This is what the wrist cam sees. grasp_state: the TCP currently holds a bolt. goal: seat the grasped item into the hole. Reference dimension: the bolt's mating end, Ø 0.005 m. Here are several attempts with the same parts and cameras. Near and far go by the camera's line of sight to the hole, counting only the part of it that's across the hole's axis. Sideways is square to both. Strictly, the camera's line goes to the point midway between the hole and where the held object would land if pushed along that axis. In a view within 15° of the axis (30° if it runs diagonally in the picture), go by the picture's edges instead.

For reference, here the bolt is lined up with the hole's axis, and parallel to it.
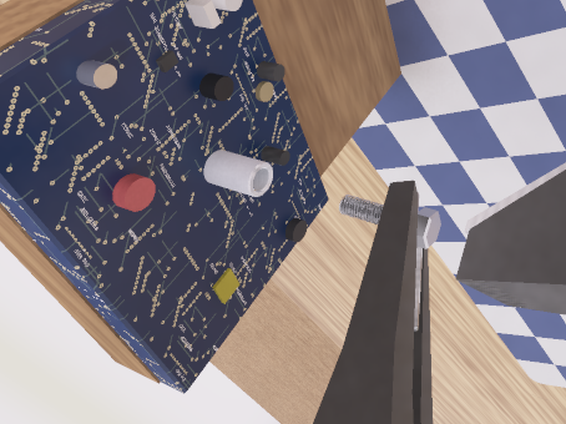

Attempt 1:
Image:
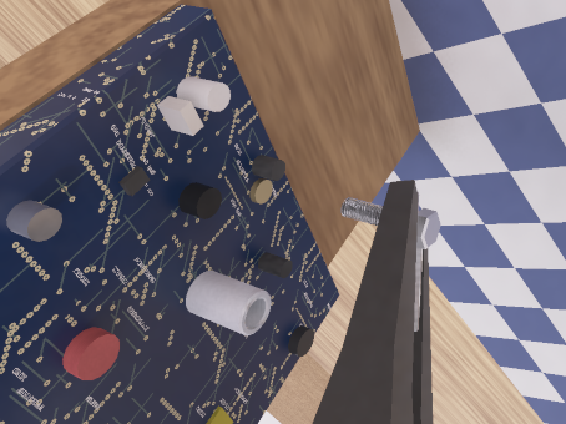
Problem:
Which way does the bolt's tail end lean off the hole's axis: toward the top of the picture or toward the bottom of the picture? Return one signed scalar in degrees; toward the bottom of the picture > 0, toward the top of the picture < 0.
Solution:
0
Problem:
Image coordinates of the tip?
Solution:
(346, 206)

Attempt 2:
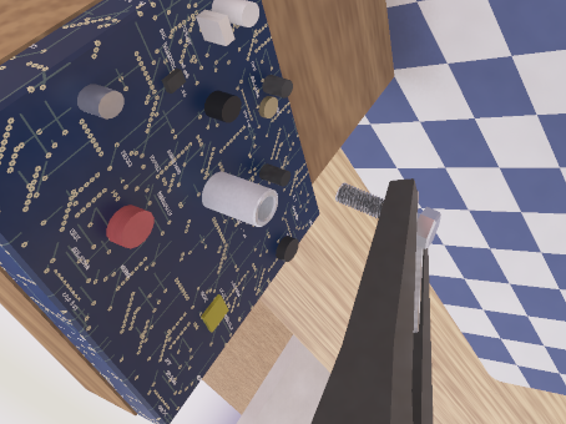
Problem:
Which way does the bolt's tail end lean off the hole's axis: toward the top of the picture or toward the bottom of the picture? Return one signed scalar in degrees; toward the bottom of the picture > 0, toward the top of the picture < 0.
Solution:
3
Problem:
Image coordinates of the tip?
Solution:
(340, 191)

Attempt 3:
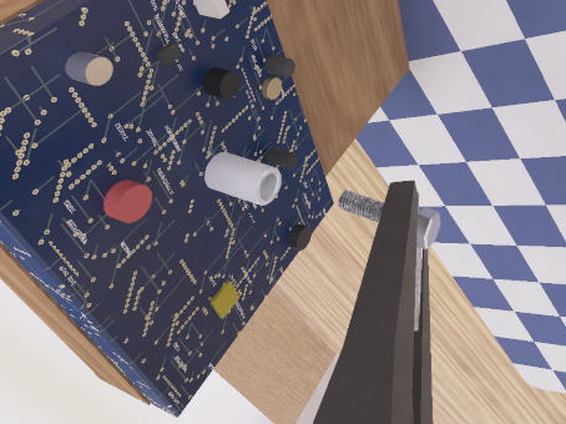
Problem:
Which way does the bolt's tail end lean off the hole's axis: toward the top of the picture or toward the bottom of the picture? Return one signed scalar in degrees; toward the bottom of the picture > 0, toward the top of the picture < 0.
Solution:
1
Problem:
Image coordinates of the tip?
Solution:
(342, 199)
